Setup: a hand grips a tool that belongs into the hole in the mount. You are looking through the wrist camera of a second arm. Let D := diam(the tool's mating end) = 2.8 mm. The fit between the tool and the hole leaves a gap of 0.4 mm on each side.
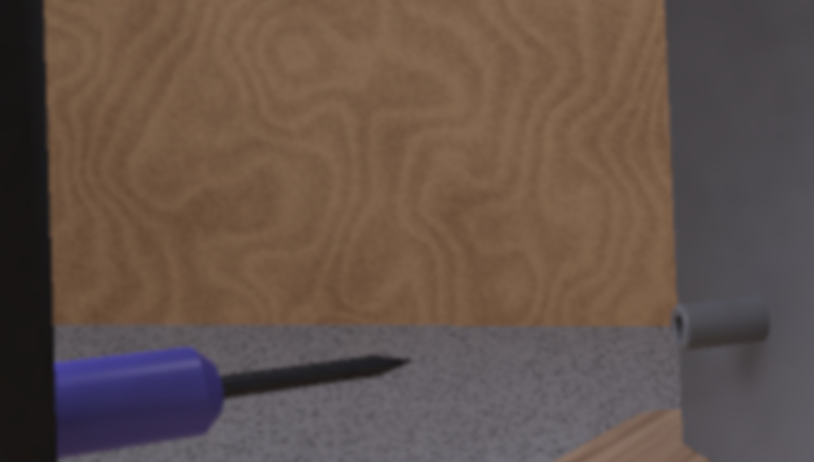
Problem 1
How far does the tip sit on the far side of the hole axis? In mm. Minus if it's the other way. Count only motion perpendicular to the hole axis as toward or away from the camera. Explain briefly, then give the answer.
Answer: Tip at x=410, y=361, hole at x=678, y=328
Gap along the axis ≈ 36.8 mm
Pushed straight in, it lands at x=681, y=329
Its miss has a component of 2.7 px closer to the camera
Scale that way ≈ 2.64 px/mm
Offset = 2.7 / 2.64 = 1.0 mm
So: -1.0
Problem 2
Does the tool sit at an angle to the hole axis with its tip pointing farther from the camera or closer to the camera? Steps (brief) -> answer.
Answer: If it were straight, the tool would be seen about 80° from end-on
It's seen about 69° from end-on
Its tail end leans 80 - 69 = 11° closer to the camera, so its tip points farther from the camera
So: farther
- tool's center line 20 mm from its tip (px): x=239, y=385
